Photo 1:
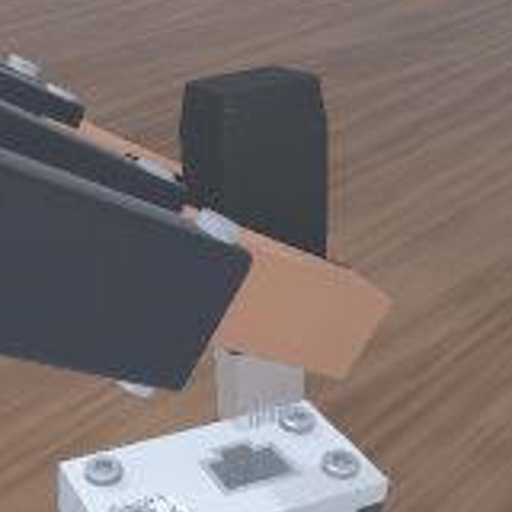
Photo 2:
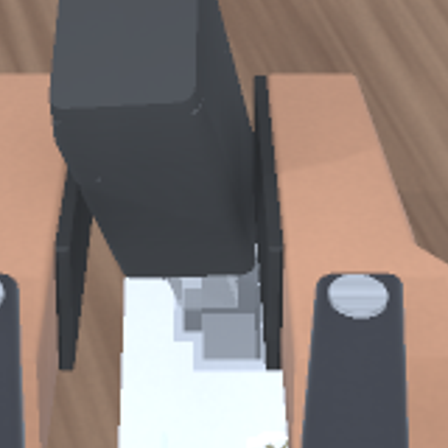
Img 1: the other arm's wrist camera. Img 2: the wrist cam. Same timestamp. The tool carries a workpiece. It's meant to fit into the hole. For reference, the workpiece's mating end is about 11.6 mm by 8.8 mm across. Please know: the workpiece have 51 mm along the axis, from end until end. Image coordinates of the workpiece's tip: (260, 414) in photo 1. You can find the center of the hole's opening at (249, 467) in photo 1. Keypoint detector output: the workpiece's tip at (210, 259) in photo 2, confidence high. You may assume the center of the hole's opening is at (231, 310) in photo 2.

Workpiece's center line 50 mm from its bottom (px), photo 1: (250, 89)
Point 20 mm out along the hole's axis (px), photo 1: (263, 363)
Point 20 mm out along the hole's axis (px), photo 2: (234, 232)
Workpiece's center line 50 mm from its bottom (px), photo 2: (128, 40)
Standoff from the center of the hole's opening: 8.2 mm
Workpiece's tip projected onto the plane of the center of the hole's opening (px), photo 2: (210, 289)
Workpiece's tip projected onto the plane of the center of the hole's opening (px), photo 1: (255, 455)
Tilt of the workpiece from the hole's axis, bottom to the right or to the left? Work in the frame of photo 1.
Right
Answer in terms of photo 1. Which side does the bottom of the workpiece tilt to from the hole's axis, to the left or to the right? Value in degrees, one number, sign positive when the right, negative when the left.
8.0
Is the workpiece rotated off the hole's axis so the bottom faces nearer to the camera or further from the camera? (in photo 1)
Nearer
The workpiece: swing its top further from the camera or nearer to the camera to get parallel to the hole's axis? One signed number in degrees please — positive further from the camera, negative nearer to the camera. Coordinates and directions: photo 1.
-5.3
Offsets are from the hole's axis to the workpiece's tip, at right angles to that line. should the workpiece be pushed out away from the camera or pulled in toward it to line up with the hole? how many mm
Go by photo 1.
pulled in toward the camera, 3.5 mm
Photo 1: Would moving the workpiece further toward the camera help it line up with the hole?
Yes
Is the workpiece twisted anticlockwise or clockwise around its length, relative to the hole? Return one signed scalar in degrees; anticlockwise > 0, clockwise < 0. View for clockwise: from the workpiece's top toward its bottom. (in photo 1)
-1.5
